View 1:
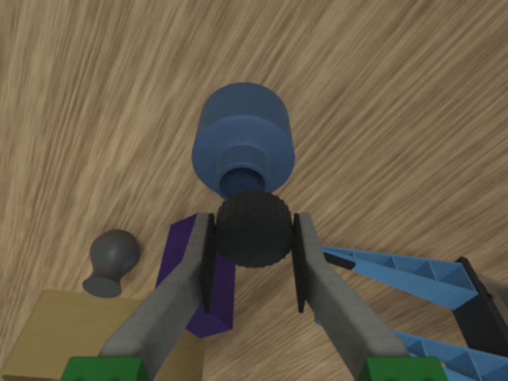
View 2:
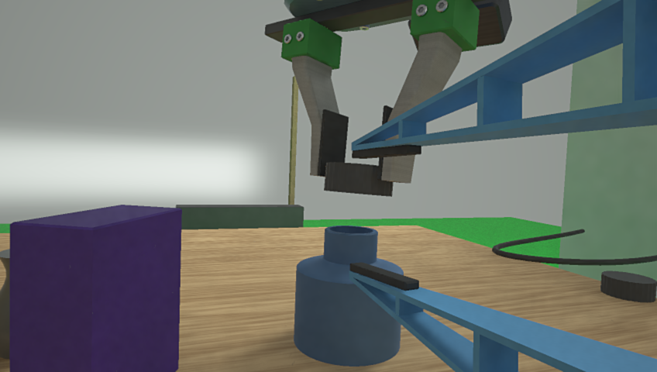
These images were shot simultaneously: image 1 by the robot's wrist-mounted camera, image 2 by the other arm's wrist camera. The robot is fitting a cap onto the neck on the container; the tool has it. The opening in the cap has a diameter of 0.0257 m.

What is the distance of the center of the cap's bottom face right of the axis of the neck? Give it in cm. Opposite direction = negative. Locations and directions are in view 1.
0.50
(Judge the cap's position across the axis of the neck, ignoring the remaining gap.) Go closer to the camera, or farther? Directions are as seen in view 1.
Closer.
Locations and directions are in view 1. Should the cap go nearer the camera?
Yes
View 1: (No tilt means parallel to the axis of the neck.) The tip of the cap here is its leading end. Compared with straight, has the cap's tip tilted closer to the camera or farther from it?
Farther from the camera.
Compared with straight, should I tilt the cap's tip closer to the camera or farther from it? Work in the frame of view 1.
Closer to the camera.
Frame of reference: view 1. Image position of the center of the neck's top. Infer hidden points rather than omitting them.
(242, 185)
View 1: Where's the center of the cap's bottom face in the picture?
(254, 219)
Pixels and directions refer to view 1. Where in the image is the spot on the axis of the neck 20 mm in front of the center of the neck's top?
(241, 218)
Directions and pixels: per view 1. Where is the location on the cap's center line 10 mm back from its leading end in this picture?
(254, 236)
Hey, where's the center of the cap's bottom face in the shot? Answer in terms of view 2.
(357, 193)
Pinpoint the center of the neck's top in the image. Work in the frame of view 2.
(351, 229)
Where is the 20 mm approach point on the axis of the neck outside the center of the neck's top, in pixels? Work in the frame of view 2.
(353, 186)
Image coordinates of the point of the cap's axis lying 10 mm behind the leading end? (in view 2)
(359, 171)
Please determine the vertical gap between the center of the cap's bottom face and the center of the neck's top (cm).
1.74
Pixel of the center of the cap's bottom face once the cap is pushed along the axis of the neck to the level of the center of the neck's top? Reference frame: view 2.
(356, 232)
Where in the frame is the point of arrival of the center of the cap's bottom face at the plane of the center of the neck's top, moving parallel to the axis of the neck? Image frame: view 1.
(253, 191)
